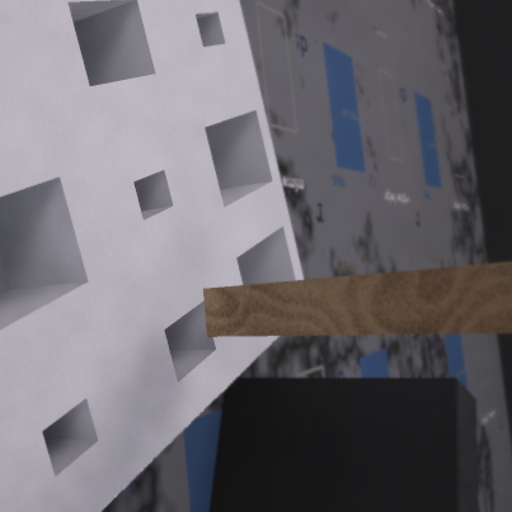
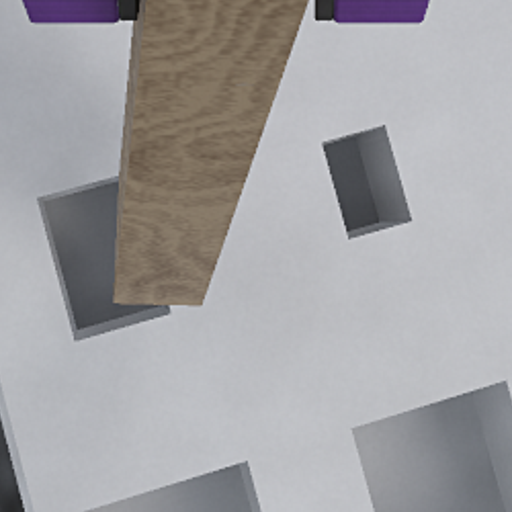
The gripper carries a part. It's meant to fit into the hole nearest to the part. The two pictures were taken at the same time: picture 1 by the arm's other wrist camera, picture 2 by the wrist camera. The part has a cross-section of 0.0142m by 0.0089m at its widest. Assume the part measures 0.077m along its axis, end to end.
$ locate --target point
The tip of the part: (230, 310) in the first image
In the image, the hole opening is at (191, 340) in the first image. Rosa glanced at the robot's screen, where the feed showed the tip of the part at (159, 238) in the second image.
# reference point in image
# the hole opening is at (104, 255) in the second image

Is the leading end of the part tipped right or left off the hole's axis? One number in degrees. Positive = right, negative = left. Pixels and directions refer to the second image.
-1
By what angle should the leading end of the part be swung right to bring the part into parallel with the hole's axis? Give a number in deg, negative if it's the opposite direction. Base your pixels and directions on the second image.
1
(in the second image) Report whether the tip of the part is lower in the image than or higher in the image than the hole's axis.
higher
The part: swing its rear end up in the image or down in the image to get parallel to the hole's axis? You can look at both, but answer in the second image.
down
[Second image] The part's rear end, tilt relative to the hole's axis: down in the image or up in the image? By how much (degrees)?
up, 17 deg
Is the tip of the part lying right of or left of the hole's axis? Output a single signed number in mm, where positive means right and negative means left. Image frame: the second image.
6
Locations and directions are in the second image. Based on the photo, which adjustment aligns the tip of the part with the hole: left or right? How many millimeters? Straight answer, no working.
left, 6 mm
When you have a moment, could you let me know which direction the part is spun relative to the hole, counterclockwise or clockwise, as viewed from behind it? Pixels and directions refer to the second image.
Clockwise
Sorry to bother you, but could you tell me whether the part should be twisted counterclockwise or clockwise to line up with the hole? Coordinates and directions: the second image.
Counterclockwise
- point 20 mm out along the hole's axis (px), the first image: (282, 336)
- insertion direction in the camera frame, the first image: [-0.81, 0.13, 0.58]
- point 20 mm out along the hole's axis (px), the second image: (105, 259)
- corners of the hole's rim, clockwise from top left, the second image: (36, 197), (133, 171), (171, 313), (74, 341)
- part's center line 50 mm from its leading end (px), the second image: (199, 39)
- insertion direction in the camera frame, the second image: [-0.13, 0.11, 0.99]
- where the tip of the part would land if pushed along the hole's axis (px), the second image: (155, 237)
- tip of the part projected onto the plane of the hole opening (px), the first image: (183, 313)
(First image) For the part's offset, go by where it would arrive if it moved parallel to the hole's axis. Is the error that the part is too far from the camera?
No
